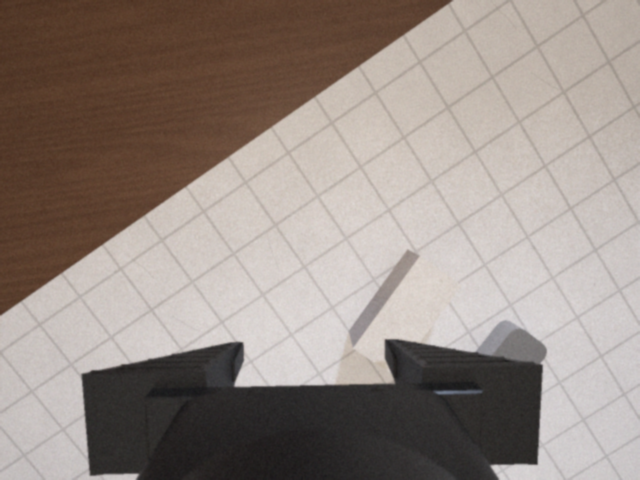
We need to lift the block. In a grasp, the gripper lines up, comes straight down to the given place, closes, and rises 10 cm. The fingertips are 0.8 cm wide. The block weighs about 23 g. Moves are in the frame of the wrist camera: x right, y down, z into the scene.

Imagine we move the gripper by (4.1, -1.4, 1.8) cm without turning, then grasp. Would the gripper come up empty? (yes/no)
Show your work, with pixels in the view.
Open fingertips: (342, 310) and (467, 308)
Their height above the table: 1.3 cm
Way in: clear.
The fingers overlap it by 0.9 cm from their tips.
Width at the pads: 2.9 cm
Once gripped, the pads press on it about 10° from head-on.
Weight: about 23 g
Center of mass: (401, 309), 0.1 cm horizontally from the middle of where it's gripped
The pads can hold that.
Answer: no
